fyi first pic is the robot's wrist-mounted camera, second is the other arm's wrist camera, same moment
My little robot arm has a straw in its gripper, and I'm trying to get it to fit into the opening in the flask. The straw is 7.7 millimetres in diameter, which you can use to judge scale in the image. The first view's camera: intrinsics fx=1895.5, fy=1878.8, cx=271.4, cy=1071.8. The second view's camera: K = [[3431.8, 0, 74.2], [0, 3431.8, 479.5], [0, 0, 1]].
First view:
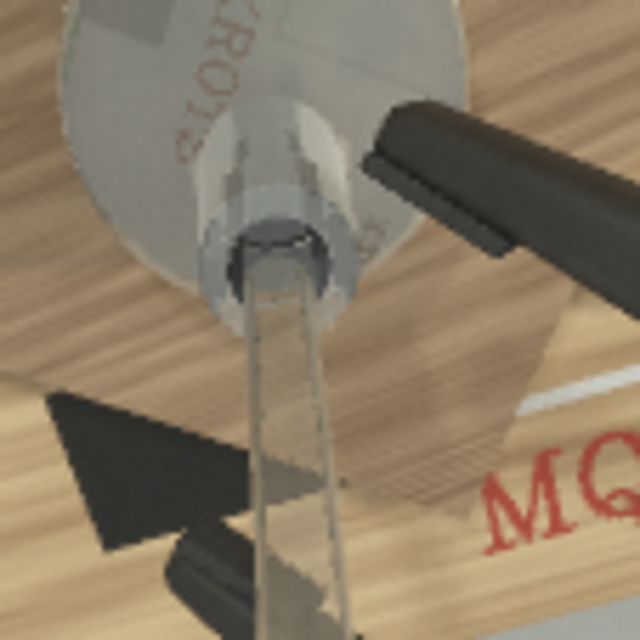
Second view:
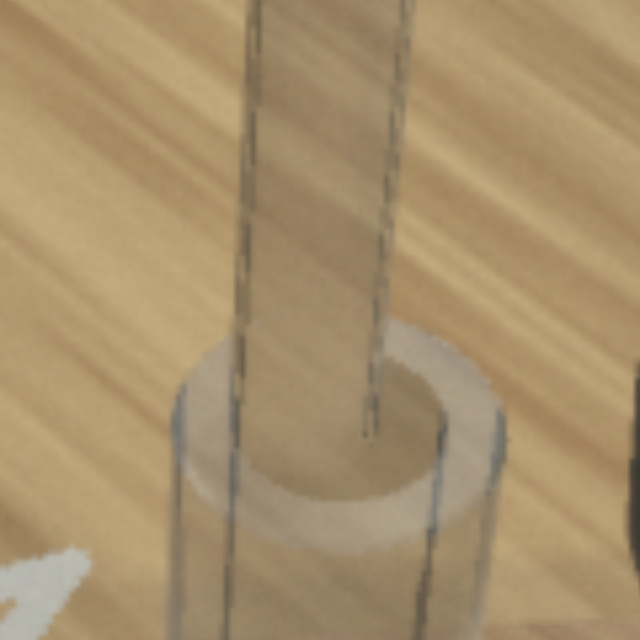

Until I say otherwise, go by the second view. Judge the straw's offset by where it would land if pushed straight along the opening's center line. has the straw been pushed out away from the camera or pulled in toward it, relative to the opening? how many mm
pulled in toward the camera, 0.9 mm
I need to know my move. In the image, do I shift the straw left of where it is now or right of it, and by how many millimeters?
Right of it, 1.9 mm
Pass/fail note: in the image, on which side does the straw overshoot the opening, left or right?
Left
